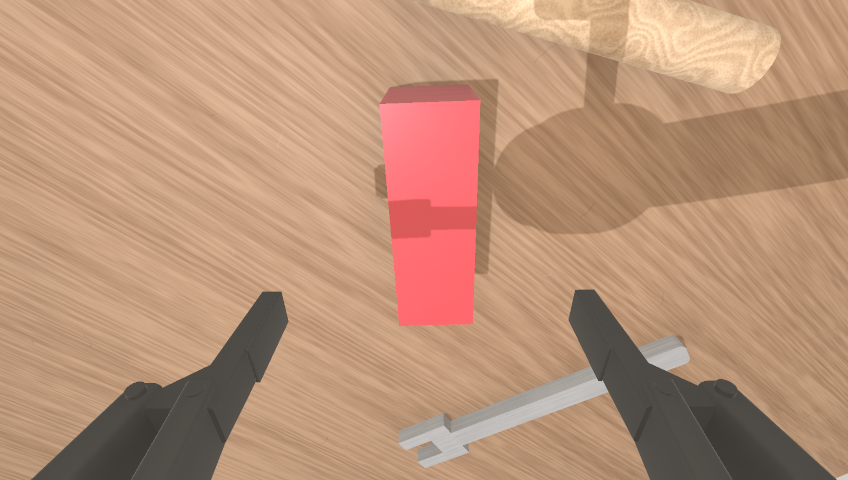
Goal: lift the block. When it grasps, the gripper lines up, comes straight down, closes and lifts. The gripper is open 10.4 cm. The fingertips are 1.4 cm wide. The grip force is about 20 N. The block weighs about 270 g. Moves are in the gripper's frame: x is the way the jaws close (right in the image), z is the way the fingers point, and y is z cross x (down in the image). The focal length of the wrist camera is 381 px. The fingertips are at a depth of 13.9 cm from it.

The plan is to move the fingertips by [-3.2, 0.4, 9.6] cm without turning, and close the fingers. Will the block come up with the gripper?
No.
